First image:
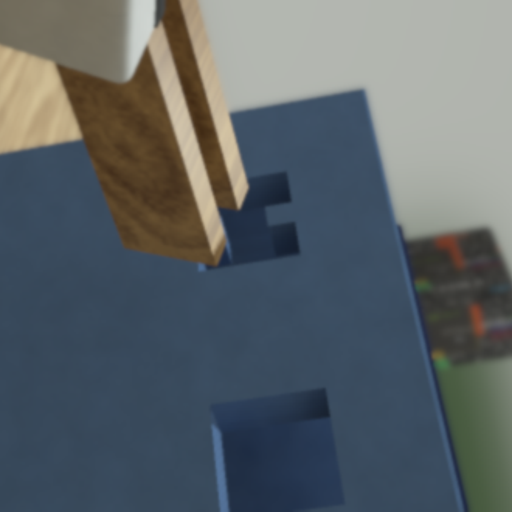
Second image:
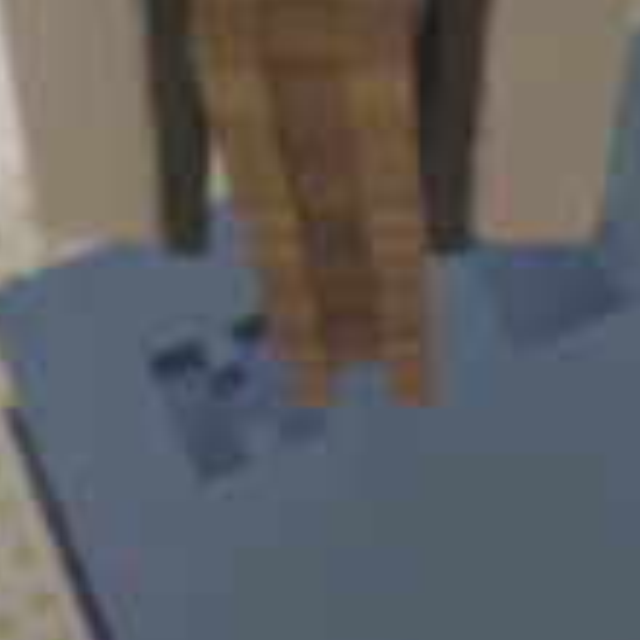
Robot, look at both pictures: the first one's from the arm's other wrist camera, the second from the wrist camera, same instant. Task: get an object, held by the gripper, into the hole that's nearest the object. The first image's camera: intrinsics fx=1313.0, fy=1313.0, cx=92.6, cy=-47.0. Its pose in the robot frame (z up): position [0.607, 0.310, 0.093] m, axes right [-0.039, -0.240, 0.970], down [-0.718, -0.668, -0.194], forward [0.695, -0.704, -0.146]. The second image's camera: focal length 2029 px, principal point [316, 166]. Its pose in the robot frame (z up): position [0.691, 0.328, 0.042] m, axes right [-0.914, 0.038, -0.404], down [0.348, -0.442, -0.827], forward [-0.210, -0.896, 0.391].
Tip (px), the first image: [186, 217]
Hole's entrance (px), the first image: [243, 220]
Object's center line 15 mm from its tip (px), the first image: [147, 95]
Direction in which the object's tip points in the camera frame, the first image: [0.25, 0.75, 0.61]
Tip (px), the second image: [363, 339]
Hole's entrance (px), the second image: [240, 393]
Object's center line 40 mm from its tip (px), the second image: [313, 33]
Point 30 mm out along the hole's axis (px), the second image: [218, 204]
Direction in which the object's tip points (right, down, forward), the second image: [0.07, 0.39, 0.92]
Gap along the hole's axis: 12 mm
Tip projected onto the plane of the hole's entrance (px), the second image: [360, 402]
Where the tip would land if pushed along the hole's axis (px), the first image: [211, 290]

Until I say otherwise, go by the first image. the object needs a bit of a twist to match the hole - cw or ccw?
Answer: ccw

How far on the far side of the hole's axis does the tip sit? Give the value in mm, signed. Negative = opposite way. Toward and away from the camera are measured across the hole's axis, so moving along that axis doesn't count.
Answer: -6

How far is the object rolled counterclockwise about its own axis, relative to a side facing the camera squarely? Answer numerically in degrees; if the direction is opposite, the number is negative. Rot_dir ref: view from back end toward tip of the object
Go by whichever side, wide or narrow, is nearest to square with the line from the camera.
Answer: -34

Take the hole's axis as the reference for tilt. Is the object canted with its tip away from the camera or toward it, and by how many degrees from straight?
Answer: Tip toward the camera, 4°
